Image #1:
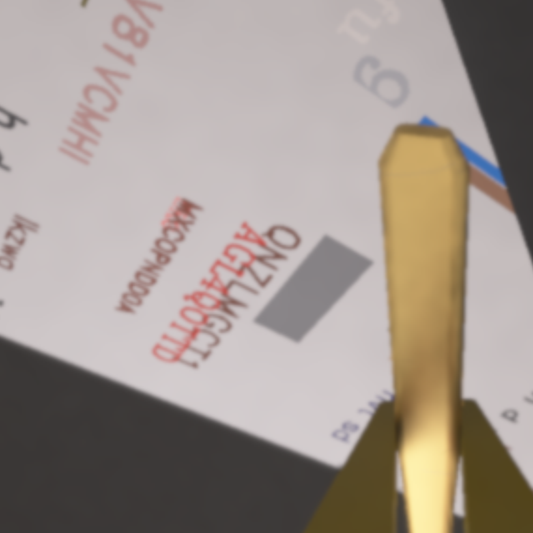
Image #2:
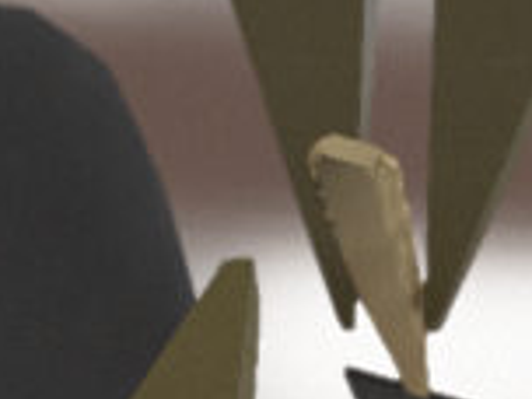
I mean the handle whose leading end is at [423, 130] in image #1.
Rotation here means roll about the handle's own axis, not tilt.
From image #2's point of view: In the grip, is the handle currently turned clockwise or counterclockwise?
clockwise
